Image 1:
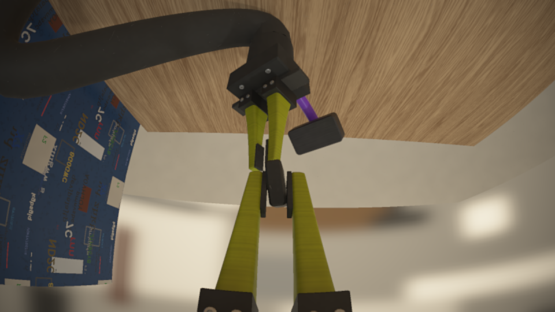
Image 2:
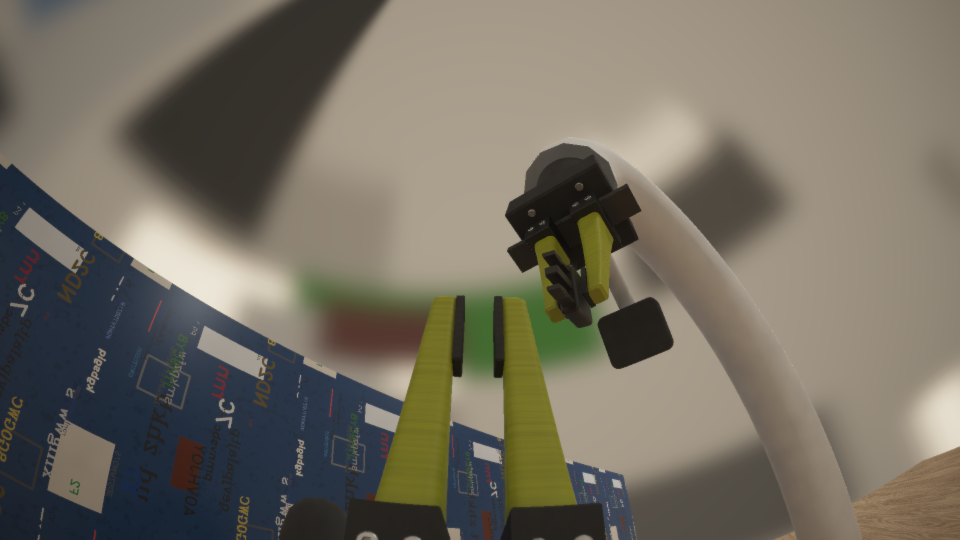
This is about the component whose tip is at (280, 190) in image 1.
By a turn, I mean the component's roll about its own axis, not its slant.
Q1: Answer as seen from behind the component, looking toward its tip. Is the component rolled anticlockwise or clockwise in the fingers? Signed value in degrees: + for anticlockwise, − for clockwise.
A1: 8
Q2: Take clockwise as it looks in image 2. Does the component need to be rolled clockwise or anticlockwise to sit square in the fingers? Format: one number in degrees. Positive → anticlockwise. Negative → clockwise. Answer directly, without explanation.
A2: 8
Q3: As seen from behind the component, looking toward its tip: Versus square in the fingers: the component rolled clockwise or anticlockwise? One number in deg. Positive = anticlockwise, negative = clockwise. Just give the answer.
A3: 8
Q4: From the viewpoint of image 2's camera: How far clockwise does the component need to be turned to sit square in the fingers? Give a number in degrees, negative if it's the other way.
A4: -8
